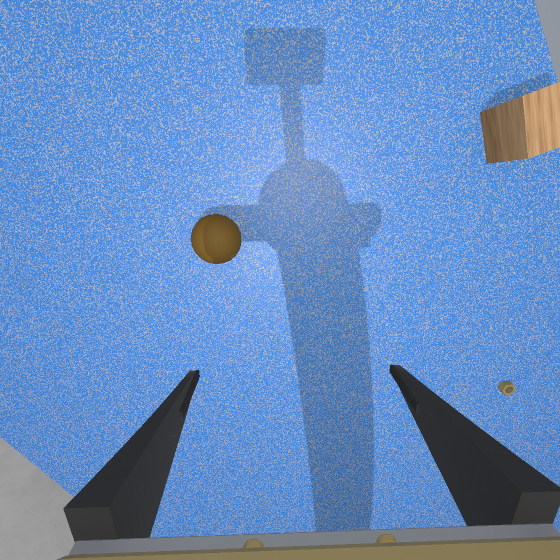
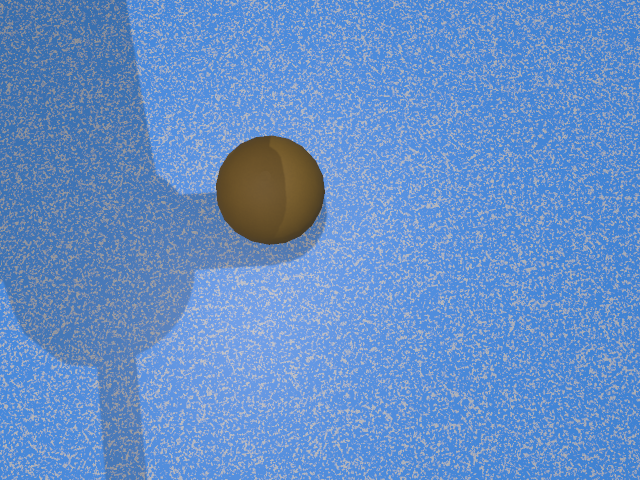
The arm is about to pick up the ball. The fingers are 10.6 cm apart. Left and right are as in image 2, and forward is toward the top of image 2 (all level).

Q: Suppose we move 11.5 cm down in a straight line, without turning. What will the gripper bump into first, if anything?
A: Nothing
